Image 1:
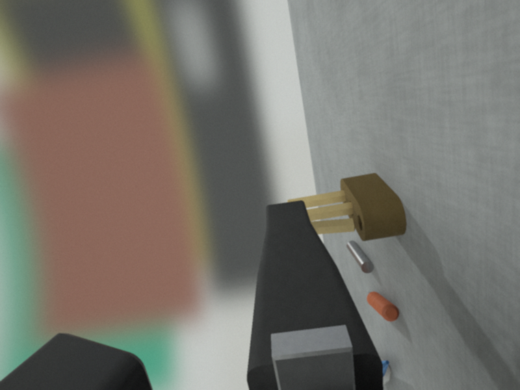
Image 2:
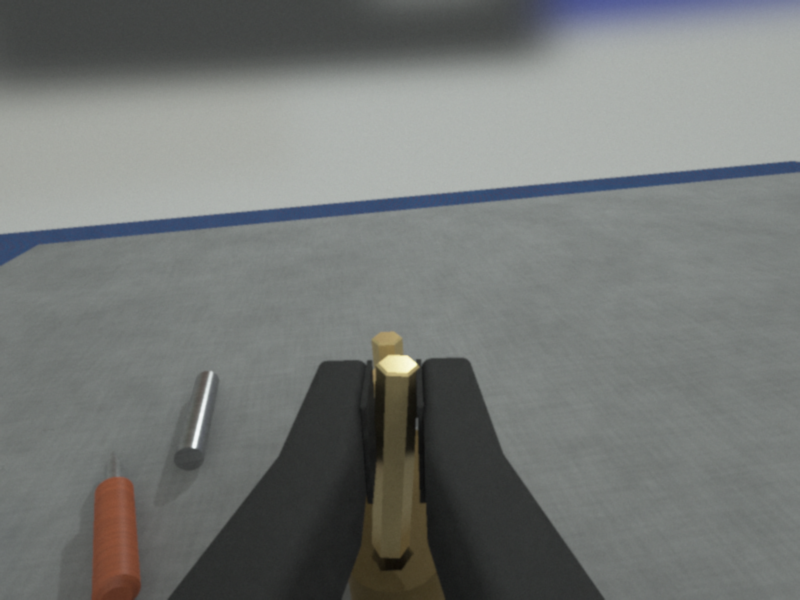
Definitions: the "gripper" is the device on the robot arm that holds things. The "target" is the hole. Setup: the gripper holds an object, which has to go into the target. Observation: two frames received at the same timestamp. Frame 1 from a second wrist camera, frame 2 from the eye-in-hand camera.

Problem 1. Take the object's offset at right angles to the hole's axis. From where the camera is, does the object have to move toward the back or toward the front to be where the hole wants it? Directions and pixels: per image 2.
back
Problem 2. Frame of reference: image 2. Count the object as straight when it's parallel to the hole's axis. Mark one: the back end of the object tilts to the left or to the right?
right
